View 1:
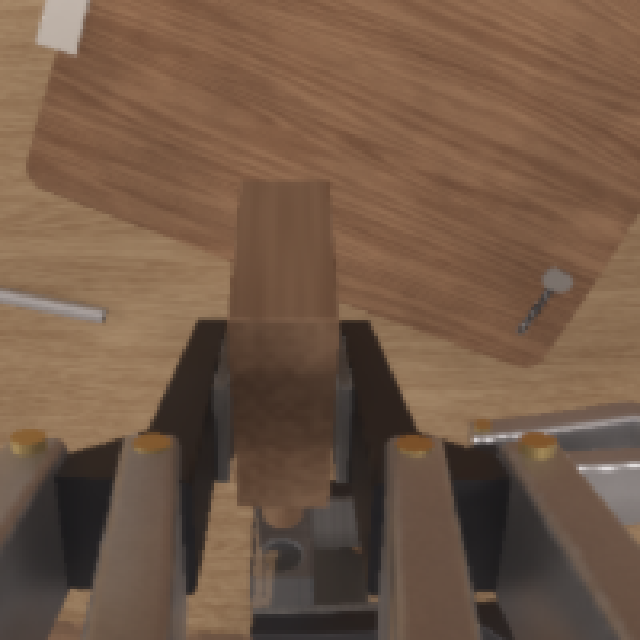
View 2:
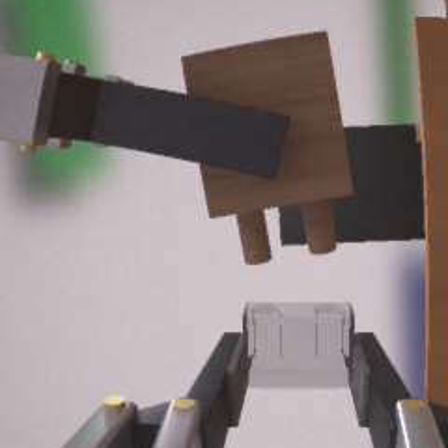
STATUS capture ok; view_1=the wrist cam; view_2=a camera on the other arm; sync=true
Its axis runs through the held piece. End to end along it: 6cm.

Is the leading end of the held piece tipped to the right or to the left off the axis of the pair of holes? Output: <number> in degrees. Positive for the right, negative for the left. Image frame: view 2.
9

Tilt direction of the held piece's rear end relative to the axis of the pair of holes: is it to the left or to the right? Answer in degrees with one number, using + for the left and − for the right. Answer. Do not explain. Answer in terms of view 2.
9

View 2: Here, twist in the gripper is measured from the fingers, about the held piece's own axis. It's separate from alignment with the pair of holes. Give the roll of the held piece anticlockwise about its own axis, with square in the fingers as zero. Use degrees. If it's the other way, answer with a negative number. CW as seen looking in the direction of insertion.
0
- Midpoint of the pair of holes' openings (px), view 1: [282, 523]
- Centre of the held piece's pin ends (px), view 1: [282, 478]
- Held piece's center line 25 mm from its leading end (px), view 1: [283, 394]
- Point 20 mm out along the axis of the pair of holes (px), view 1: [282, 455]
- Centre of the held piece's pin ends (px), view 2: [290, 256]
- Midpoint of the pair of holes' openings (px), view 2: [298, 308]
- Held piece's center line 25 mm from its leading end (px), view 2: [276, 169]
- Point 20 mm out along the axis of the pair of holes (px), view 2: [298, 241]
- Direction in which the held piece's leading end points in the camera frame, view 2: [0.16, 0.95, 0.26]
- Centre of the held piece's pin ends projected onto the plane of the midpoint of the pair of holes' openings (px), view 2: [291, 309]
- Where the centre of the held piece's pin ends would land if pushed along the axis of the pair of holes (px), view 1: [282, 530]
